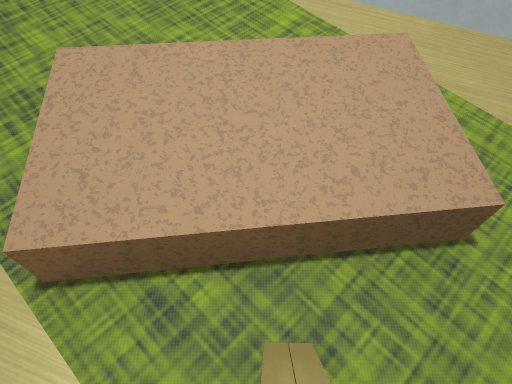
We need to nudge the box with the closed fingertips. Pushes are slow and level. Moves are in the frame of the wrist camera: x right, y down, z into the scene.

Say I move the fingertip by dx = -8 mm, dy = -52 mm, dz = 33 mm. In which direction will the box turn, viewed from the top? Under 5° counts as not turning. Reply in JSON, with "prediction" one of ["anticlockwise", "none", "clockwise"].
{"prediction": "none"}
